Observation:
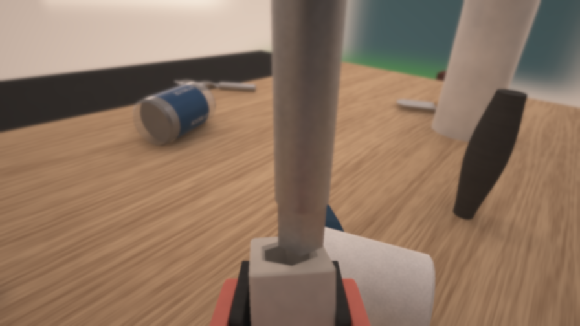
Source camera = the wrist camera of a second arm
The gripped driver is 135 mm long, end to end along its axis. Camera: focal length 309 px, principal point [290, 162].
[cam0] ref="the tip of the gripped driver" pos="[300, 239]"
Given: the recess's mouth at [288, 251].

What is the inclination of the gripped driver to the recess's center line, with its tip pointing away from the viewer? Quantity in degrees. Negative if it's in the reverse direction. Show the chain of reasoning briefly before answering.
If it were straight, the gripped driver would be seen about 68° from end-on
It's seen about 46° from end-on
Its back end leans 68 - 46 = 22° toward the viewer, so its tip points away from the viewer
Answer: 22
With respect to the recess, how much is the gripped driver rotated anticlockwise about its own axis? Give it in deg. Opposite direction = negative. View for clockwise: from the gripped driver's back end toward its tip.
-8
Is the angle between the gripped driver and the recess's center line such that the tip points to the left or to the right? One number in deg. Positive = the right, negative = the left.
-2
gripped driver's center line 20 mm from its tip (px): [303, 145]
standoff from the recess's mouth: 2.1 mm
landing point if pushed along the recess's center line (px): [300, 250]
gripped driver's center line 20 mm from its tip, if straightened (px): [298, 133]
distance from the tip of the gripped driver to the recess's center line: 2.4 mm
